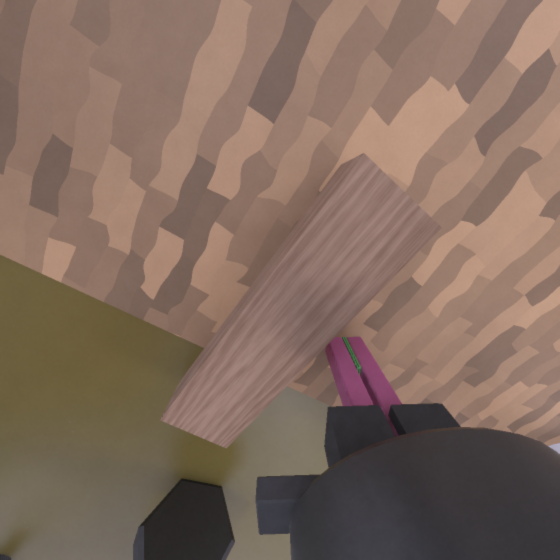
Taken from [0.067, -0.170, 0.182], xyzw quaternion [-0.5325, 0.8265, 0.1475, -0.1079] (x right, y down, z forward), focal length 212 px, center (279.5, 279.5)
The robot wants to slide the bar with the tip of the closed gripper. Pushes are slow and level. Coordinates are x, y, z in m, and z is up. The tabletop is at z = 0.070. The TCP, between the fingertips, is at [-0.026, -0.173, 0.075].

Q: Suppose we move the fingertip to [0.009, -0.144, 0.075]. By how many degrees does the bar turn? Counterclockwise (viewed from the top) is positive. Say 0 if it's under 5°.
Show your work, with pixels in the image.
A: The push goes from [342, 344] to [275, 316].
In the image, it goes mostly left.
The center of mass is at [276, 324]. Projected to the push's height, it's at [276, 316].
The push's line passes through the center of mass.
Pushing left, through the center of mass, slides it with almost no turn.
Answer: 0

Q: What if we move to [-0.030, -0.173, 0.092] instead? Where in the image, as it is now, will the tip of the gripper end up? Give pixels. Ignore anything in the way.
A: [354, 369]

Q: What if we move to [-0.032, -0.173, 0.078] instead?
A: [347, 354]

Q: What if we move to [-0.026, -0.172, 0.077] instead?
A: [342, 347]
